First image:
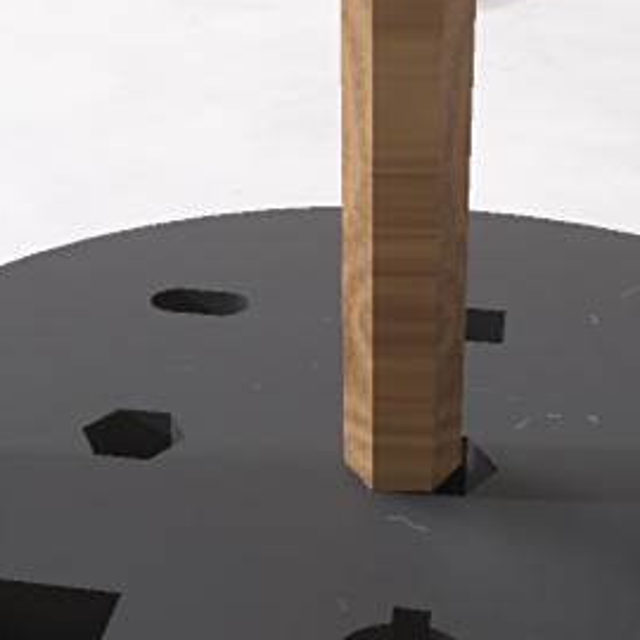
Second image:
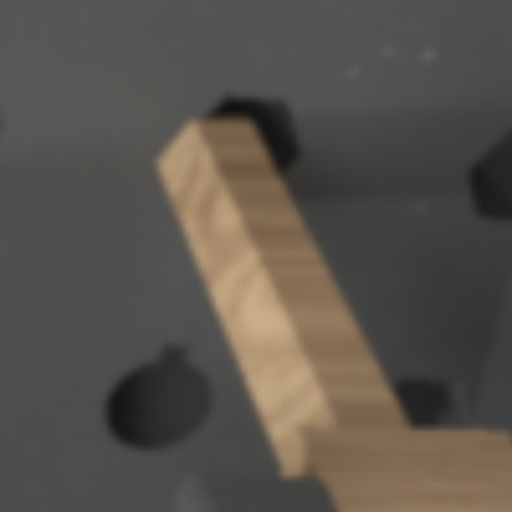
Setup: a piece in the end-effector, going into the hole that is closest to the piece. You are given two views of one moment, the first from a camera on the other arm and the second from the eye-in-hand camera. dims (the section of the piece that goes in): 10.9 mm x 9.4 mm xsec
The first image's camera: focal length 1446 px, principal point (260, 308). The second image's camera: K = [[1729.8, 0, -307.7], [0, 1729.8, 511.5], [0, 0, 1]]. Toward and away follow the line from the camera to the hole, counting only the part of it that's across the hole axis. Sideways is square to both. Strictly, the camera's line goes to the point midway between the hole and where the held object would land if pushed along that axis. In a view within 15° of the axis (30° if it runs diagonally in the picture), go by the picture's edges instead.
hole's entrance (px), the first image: (432, 462)
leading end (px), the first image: (402, 464)
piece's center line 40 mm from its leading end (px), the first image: (407, 54)
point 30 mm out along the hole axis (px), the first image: (452, 164)
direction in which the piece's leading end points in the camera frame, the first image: [0.04, 0.89, 0.46]
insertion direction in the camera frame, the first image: [-0.01, 0.90, 0.43]
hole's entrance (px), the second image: (240, 150)
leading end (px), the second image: (210, 162)
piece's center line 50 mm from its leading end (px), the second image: (353, 469)
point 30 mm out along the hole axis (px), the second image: (338, 302)
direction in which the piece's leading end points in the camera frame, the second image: [0.01, -0.63, 0.78]
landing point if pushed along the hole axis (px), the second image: (209, 160)
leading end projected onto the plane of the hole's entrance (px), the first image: (402, 467)
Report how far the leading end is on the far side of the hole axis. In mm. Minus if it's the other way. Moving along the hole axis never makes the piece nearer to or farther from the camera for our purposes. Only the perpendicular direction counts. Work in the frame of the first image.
-1.3
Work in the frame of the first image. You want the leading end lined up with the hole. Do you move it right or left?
right
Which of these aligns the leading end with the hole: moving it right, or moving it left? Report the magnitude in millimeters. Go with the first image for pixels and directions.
right, 2.8 mm
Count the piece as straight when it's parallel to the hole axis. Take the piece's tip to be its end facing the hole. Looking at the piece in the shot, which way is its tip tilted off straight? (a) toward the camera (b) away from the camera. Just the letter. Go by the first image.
b
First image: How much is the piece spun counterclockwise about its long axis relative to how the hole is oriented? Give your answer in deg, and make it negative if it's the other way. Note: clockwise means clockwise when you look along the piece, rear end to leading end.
4.7
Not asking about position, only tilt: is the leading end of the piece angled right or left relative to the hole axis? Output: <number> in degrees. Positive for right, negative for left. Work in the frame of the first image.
2.1
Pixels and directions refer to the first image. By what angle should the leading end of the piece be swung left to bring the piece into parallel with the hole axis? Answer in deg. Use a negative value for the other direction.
2.1
